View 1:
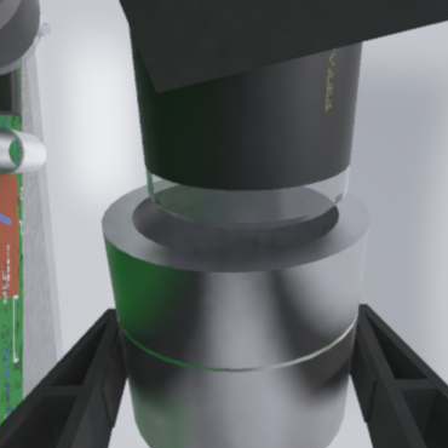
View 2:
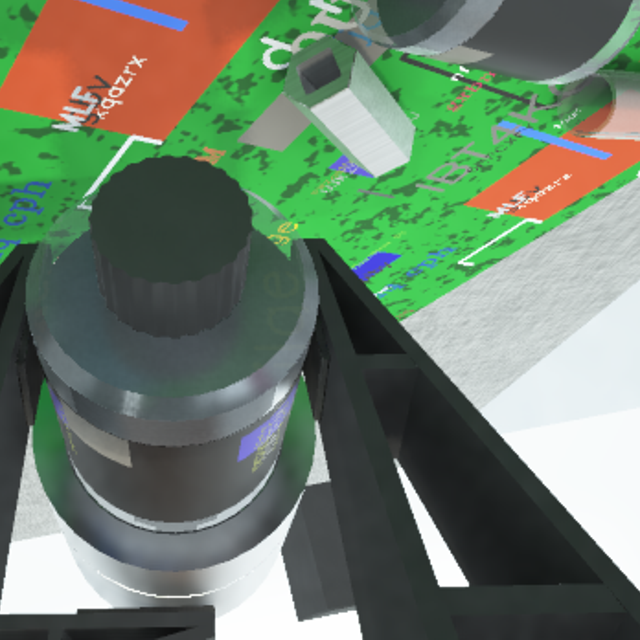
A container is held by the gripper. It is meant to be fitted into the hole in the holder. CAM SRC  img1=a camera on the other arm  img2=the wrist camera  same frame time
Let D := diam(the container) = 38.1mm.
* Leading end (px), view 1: (247, 193)
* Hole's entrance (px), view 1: (235, 209)
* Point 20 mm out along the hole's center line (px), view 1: (233, 103)
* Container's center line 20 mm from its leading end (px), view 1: (246, 84)
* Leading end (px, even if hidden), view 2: (173, 423)
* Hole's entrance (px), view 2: (173, 417)
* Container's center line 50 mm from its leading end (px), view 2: (171, 266)
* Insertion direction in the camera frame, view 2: [0.01, 0.63, 0.77]
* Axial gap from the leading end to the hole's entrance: 3.2 mm
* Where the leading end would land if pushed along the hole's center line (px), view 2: (174, 430)
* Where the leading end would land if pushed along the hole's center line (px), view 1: (247, 209)

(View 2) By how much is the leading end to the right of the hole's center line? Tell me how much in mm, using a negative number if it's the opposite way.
0.0

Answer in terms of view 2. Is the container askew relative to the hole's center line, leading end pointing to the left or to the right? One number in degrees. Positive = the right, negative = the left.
0

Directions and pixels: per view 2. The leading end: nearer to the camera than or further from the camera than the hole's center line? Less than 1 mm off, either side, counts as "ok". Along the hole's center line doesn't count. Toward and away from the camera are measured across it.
Nearer

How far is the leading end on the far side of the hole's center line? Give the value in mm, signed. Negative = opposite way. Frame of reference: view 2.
-2.3
